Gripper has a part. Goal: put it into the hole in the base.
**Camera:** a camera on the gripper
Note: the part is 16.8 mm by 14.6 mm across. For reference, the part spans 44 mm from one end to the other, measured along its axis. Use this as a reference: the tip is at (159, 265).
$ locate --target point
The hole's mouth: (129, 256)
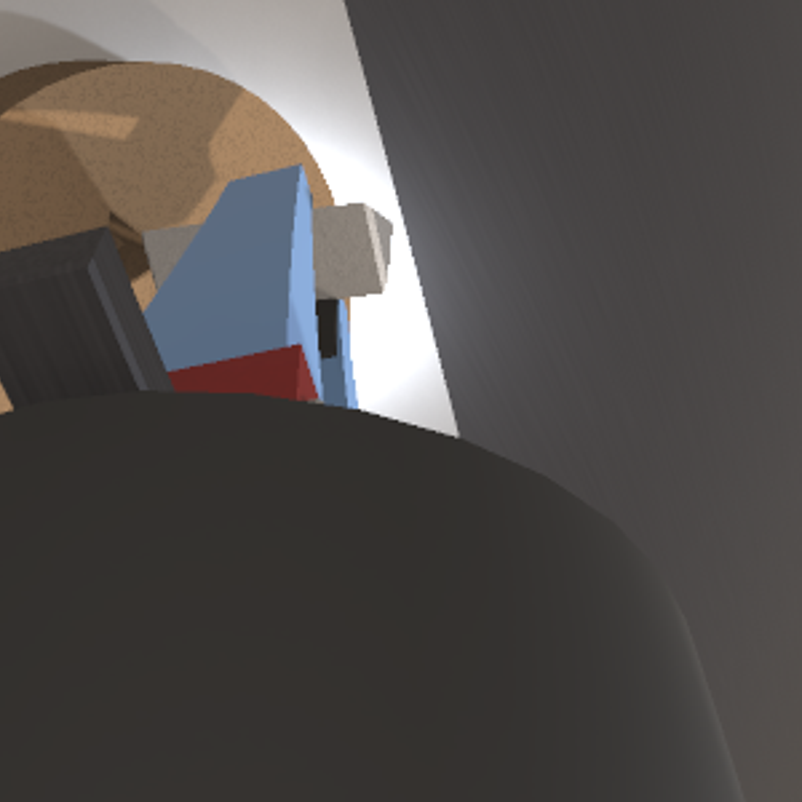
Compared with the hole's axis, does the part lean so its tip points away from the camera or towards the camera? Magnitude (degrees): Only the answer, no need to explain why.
Towards, 24°

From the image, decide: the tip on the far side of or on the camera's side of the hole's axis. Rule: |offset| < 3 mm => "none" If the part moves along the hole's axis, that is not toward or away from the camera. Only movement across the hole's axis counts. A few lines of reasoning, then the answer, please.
Tip at (159, 265), hole at (129, 256)
Gap along the axis ≈ 12.5 mm
Pushed straight in, it lands at (123, 254)
Its miss has a component of 5.4 px towards the camera
Scale that way ≈ 4.16 px/mm
Offset = 5.4 / 4.16 = 1.3 mm
Answer: none

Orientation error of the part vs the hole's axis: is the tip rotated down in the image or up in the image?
Down

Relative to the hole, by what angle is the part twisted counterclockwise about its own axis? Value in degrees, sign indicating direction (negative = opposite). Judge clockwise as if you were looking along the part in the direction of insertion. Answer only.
+20
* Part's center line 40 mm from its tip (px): (364, 240)
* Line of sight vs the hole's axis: 34°
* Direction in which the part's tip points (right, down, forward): [-0.95, 0.14, 0.29]
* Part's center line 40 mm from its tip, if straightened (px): (304, 308)
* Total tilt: 32°
